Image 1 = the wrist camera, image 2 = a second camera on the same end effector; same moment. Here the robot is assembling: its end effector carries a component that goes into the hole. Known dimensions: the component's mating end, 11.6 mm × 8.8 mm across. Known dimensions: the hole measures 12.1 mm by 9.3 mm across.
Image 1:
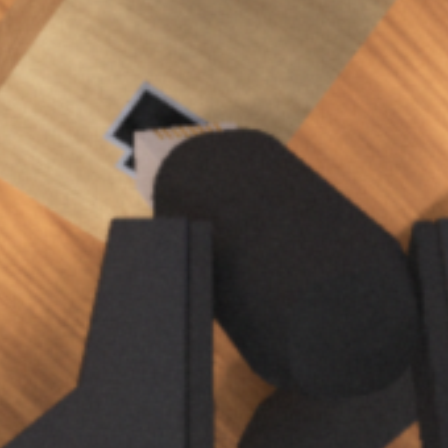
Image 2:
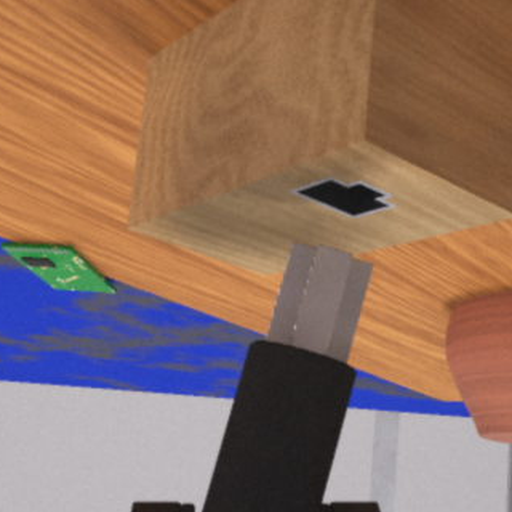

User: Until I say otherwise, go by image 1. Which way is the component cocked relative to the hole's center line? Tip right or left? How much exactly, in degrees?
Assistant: left, 11°

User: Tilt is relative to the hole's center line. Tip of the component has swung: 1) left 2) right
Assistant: 1

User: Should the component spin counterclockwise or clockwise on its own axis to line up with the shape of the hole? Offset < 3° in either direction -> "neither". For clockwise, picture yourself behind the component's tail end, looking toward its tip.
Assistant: clockwise

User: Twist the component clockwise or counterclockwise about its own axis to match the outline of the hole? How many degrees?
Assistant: clockwise, 37°

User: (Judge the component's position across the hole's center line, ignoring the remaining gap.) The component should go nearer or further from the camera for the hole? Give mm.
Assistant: Further, 1.1 mm.

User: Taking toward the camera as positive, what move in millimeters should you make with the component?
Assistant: -1.1 mm

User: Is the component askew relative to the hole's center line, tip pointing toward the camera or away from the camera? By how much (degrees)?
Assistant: away, 2°

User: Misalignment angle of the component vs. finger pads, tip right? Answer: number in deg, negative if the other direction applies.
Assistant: -16
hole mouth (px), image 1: (169,138)
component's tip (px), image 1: (184,154)
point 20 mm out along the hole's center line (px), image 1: (186,206)
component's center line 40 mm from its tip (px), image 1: (309,288)
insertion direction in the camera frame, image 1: [-0.11, -0.22, 0.97]
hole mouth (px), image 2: (342,198)
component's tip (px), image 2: (330,257)
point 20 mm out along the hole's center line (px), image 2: (332,332)
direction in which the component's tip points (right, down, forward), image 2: [0.28, -0.95, 0.12]
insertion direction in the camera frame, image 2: [0.11, -0.97, 0.20]
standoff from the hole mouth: 8.6 mm
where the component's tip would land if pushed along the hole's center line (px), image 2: (335,201)
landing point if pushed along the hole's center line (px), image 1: (176,128)
